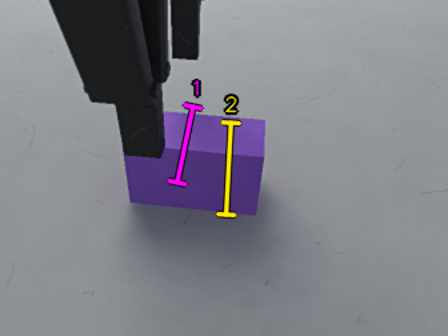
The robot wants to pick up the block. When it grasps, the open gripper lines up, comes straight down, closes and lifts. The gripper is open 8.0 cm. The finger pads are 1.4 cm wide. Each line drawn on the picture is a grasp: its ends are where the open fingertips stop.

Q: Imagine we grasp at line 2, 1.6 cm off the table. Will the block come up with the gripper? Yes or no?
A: Yes
